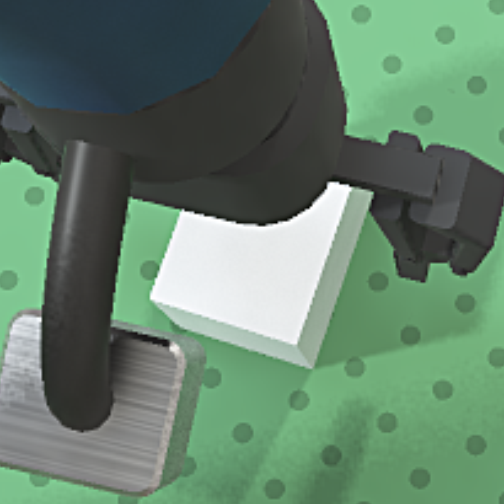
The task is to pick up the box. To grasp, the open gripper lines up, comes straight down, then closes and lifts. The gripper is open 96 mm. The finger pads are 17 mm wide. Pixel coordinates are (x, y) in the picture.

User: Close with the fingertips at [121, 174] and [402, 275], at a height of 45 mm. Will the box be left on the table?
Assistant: No.
